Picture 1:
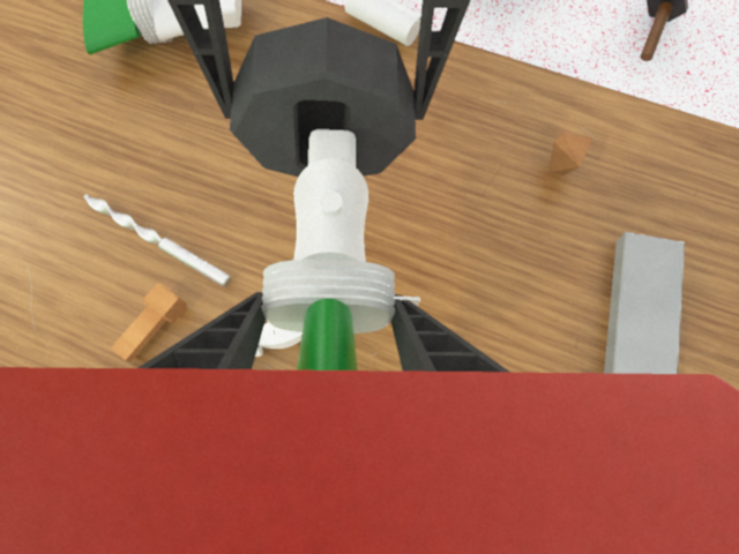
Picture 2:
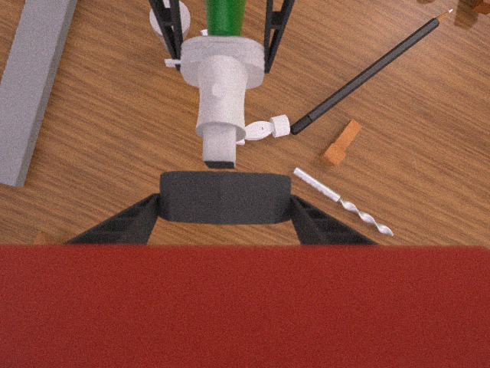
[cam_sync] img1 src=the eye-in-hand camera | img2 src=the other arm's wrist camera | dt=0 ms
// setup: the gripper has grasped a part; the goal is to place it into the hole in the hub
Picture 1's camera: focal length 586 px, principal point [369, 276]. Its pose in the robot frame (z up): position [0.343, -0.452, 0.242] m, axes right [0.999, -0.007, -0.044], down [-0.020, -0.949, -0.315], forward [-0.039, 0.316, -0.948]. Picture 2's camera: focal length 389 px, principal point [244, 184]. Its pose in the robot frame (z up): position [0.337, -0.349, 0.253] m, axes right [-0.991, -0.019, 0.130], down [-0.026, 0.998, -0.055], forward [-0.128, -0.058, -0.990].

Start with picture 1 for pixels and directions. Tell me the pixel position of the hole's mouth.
[321, 139]
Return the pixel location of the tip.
[332, 158]
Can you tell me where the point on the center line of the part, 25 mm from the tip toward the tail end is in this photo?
[330, 238]
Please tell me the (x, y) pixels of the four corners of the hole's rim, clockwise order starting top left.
[296, 101], [347, 104], [342, 170], [299, 168]
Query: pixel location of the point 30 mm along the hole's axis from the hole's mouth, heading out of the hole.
[318, 234]
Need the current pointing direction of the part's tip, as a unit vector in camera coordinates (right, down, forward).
[0.00, -0.95, 0.31]
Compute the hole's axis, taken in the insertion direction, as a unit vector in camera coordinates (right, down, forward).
[0.00, -0.93, 0.36]
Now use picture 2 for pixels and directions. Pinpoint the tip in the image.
[220, 165]
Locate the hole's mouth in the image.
[227, 173]
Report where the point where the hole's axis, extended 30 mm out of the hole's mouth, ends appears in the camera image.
[229, 100]
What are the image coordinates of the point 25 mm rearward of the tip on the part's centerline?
[222, 106]
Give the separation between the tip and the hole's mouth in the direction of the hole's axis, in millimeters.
3.7
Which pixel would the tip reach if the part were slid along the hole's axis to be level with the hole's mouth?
[220, 174]
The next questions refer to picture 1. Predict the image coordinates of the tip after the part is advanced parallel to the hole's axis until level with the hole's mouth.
[332, 148]
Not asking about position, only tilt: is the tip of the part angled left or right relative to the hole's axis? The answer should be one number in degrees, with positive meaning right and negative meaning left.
0
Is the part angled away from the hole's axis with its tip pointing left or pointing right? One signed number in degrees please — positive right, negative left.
0
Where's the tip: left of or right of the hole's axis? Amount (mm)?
3.3 mm right
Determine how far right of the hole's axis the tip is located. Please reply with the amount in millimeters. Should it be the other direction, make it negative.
3.3
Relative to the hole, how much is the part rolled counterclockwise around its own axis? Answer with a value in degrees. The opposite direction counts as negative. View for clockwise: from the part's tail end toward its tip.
1
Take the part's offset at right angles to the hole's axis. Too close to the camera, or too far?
Too far.
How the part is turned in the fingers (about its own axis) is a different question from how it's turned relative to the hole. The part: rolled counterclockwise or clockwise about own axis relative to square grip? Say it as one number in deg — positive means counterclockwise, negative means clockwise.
0
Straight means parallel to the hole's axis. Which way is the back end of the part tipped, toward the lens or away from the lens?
Away from the lens
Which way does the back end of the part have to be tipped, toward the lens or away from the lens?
Toward the lens
